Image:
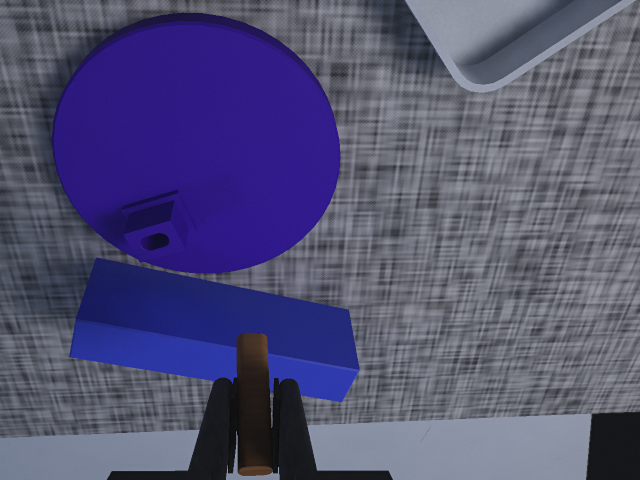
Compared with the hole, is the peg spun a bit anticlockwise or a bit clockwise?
clockwise

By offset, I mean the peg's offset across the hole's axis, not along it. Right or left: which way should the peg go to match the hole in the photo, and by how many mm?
Left, 31.5 mm

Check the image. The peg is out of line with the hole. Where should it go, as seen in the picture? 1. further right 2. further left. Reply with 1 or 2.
2

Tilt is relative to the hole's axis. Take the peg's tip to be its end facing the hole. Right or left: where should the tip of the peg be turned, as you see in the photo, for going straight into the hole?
right

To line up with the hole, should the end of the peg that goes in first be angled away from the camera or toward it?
away
